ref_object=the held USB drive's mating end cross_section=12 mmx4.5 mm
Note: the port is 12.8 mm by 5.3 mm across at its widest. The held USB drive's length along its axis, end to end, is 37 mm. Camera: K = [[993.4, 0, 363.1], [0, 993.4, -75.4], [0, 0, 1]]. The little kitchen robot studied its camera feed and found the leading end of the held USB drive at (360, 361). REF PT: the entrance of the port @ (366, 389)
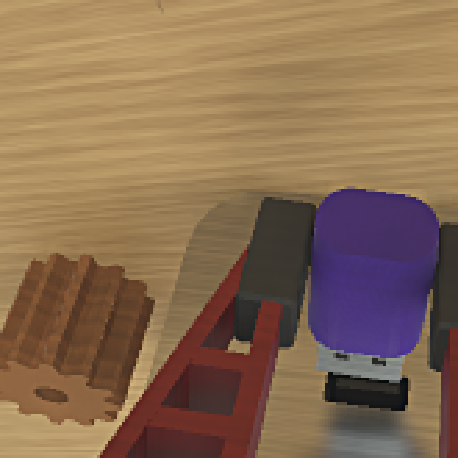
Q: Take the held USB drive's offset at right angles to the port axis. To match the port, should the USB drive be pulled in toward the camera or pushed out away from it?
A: Pushed out

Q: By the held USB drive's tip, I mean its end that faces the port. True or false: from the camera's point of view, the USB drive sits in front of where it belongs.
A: True

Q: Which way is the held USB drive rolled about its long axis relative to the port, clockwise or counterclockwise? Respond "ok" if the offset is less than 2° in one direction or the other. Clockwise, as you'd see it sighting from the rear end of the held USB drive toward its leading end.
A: ok

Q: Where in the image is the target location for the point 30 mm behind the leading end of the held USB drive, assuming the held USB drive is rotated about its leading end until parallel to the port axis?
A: (352, 250)

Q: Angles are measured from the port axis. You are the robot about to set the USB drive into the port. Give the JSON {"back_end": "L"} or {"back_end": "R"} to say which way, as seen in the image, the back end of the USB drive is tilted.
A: {"back_end": "R"}

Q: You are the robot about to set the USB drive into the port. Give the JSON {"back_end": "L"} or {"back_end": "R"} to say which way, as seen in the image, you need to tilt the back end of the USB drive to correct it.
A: {"back_end": "L"}

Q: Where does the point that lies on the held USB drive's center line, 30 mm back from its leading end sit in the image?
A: (373, 253)

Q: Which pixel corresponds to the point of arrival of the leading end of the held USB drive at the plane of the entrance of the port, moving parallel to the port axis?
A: (362, 393)

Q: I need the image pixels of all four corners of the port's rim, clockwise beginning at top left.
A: (327, 367), (410, 376), (406, 411), (322, 401)

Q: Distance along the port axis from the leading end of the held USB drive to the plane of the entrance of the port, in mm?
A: 10.5 mm

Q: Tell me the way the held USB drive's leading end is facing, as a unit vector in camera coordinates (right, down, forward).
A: [-0.06, 0.74, 0.67]

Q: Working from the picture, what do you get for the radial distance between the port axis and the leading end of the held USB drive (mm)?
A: 1.0 mm
